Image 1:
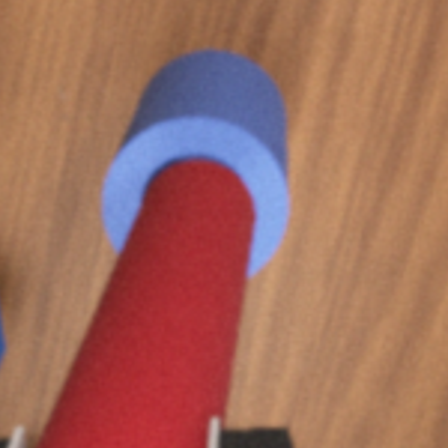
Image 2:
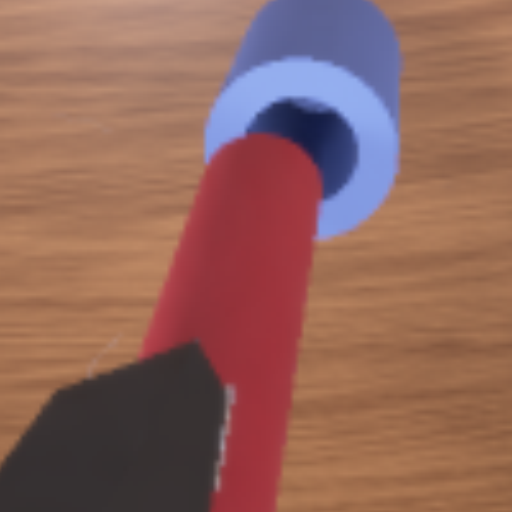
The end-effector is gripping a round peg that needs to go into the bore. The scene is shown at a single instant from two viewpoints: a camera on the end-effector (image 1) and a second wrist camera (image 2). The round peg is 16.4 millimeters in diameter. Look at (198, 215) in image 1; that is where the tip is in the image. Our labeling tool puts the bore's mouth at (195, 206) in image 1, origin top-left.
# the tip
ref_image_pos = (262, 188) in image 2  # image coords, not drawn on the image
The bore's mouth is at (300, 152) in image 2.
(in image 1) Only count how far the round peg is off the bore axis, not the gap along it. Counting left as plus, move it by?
0.7 mm
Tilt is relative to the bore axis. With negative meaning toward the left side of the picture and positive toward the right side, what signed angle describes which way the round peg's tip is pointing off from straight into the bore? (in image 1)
+2.1°
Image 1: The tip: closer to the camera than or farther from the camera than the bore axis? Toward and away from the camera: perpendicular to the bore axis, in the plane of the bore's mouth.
Closer
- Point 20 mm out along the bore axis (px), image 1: (185, 259)
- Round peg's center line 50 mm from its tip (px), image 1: (147, 395)
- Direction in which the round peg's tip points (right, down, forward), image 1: [0.00, -0.18, 0.98]
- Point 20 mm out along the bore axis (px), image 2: (287, 209)
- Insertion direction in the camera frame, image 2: [0.00, -0.26, 0.97]
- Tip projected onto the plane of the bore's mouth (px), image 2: (272, 152)
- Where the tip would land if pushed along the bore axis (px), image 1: (204, 182)
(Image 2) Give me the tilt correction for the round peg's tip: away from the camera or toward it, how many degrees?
Away from the camera, 2.0°
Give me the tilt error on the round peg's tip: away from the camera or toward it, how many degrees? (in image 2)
Toward the camera, 2.0°
